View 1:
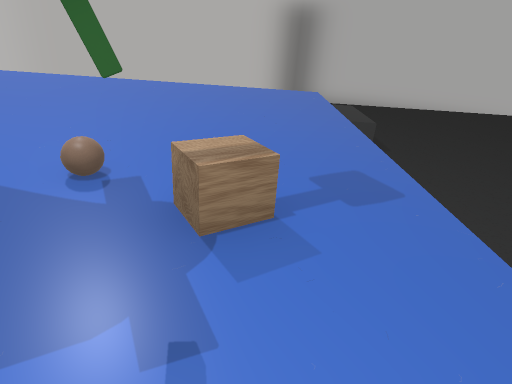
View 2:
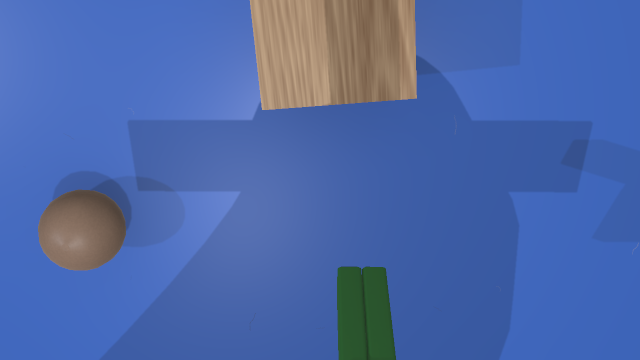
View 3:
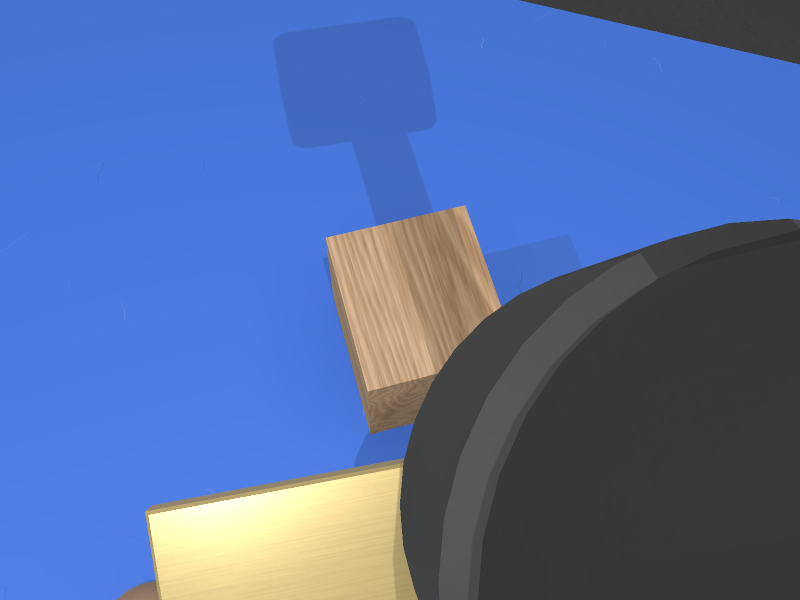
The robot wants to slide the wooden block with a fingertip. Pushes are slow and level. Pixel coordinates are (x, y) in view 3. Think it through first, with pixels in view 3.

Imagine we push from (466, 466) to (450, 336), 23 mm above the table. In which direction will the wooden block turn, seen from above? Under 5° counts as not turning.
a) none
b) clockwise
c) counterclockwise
Center of mass: (416, 322)
Looking along the push, its line passes 11 mm right of the center of mass.
Pushing on the right turns it counterclockwise.
Answer: c
